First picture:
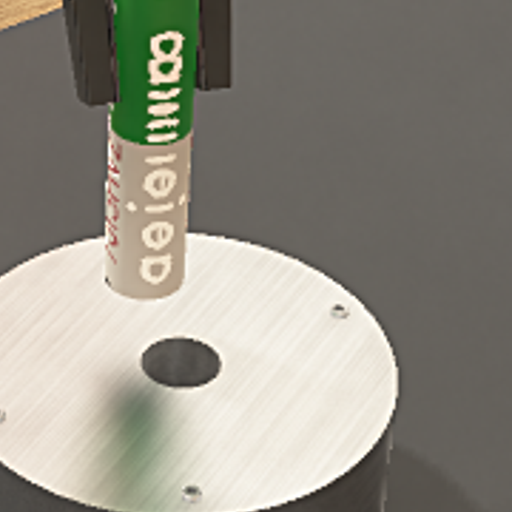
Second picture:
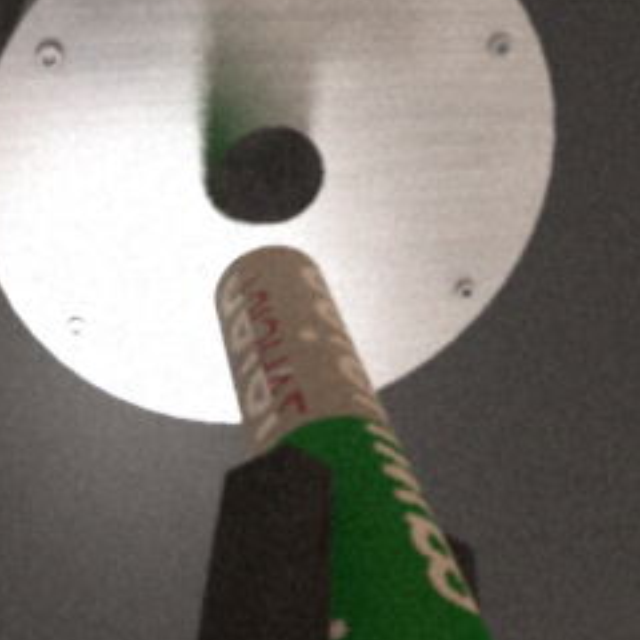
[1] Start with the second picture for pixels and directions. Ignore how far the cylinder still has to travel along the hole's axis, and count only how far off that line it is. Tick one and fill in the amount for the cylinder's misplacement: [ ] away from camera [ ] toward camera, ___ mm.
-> Away from camera, 11.8 mm

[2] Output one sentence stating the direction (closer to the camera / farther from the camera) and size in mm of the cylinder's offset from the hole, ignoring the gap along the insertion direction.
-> The cylinder is 11.8 mm farther from the camera.

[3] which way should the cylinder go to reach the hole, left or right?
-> right

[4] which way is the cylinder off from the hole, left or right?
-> left
